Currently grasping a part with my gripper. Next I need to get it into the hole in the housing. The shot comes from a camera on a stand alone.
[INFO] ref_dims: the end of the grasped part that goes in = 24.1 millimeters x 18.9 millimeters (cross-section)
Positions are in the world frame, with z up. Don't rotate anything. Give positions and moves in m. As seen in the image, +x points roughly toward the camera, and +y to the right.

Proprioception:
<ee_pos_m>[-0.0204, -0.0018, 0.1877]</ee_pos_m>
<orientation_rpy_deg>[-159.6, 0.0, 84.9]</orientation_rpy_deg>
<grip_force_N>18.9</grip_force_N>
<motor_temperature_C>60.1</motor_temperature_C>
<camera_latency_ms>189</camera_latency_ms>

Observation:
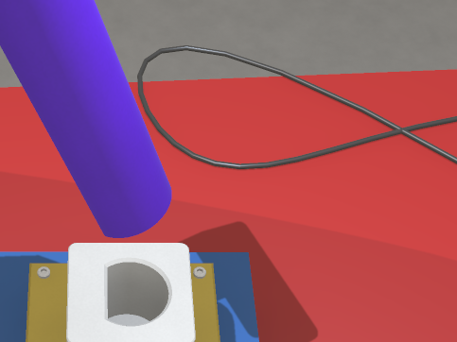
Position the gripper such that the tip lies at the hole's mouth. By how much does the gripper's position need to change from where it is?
[0.0013, 0.0010, -0.0383]
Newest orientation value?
[-159.6, 0.0, 84.9]
